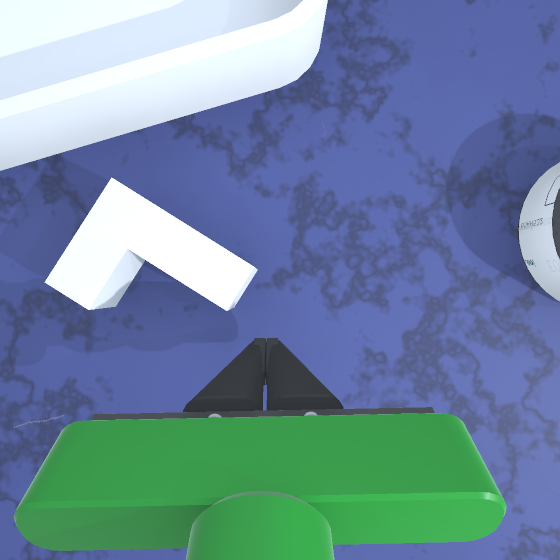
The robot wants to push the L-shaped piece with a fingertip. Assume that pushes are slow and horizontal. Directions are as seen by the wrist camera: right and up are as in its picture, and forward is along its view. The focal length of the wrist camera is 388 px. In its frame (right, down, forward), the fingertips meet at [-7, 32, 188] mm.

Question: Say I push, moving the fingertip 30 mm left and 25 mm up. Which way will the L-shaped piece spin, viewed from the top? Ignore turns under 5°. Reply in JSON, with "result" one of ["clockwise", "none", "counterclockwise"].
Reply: {"result": "none"}
